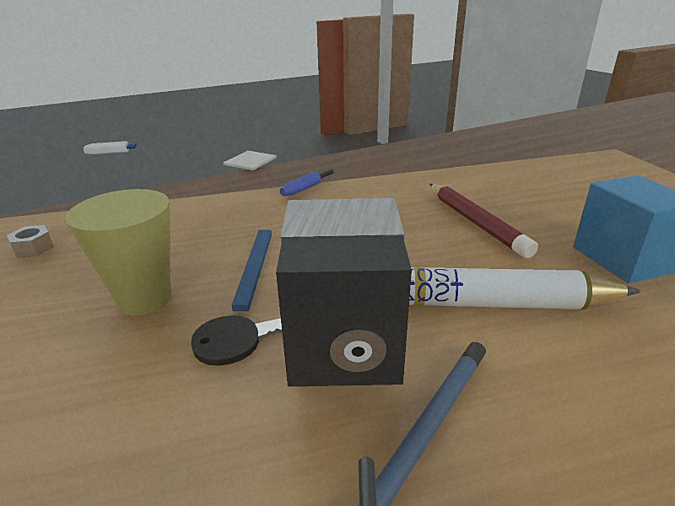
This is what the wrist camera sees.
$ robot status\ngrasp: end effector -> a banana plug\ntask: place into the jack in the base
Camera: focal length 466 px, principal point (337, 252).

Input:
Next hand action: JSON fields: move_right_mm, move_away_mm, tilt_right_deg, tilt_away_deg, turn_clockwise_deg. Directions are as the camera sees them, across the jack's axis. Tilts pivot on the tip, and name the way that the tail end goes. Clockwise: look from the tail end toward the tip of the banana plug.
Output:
{"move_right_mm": -0.2, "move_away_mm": -0.5, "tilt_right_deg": 1, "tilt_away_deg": -2, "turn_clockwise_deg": 0}
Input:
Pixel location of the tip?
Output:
(366, 460)
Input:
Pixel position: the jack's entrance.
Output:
(358, 351)
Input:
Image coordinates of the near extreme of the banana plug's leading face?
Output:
(365, 456)
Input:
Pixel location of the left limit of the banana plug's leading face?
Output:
(360, 460)
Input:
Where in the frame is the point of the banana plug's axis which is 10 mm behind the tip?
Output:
(367, 500)
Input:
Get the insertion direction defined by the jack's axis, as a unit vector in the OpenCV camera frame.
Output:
[-0.01, -0.51, 0.86]
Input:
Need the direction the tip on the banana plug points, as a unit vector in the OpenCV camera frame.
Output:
[0.01, -0.54, 0.84]
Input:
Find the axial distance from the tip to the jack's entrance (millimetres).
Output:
37.9 mm
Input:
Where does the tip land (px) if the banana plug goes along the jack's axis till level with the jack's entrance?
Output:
(358, 352)
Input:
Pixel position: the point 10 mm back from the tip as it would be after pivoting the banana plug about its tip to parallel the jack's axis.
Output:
(368, 499)
